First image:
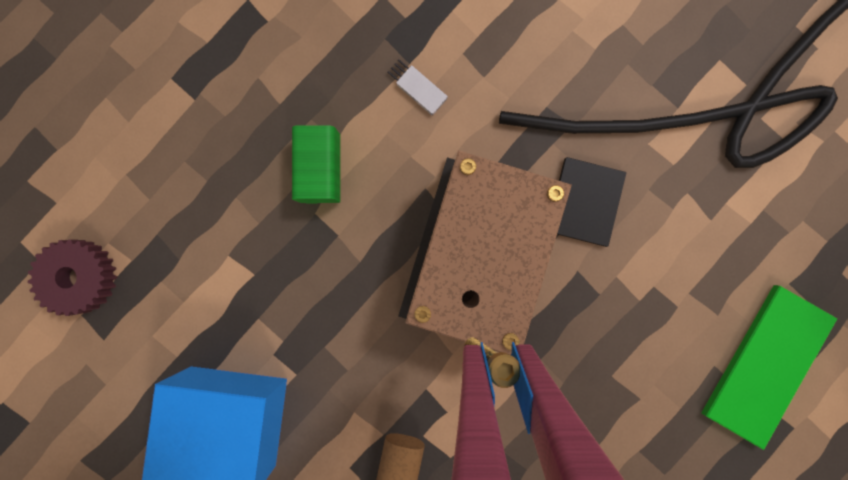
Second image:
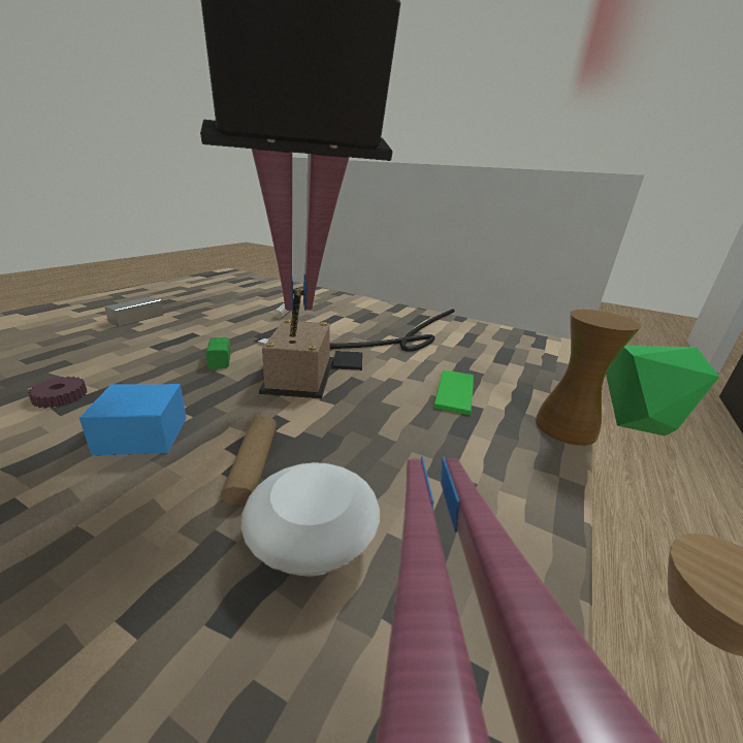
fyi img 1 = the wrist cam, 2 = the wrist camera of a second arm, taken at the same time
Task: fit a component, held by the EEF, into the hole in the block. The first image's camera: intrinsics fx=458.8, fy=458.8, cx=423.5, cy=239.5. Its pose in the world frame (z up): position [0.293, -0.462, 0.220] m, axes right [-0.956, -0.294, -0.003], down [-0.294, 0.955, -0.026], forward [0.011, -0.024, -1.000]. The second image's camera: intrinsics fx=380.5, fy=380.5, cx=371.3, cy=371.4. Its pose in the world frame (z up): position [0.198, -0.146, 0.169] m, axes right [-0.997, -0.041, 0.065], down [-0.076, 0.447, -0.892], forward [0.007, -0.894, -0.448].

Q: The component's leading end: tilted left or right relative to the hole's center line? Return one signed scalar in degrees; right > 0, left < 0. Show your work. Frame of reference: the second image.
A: Leading end at (292, 336)
30 mm back along its center line: (296, 300)
If it were straight, that would be at (291, 300)
The difference has a component of 5.3 px right
At about 1.3 px/mm, that's 5.3 / 1.3 = 4.1 mm
Its back end leans asin(4.1 / 30) = 8° that way, so its leading end points left
So: -8
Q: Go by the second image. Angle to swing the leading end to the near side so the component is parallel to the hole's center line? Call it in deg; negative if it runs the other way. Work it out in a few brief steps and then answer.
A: If it were straight, the component would be seen about 68° from end-on
It's seen about 70° from end-on
Its back end leans 70 - 68 = 2° to the far side, so its leading end points to the near side
So: -2
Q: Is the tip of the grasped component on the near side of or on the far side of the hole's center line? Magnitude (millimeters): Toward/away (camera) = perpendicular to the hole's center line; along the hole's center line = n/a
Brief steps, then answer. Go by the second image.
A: Leading end at (292, 336), hole at (292, 342)
Gap along the axis ≈ 11.6 mm
Pushed straight in, it lands at (293, 349)
Its miss has a component of 7.2 px to the near side
Scale that way ≈ 0.46 px/mm
Offset = 7.2 / 0.46 = 15.7 mm
So: Near side, 15.7 mm
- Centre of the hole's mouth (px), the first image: (470, 299)
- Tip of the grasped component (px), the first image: (472, 345)
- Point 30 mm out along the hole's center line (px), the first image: (479, 308)
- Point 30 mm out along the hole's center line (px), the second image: (291, 308)
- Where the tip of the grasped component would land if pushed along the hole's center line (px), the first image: (469, 339)
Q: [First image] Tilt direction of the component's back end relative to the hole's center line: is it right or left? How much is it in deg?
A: Right, 8 deg
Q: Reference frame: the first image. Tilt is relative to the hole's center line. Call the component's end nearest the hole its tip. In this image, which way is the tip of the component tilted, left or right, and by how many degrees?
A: Left, 8 degrees
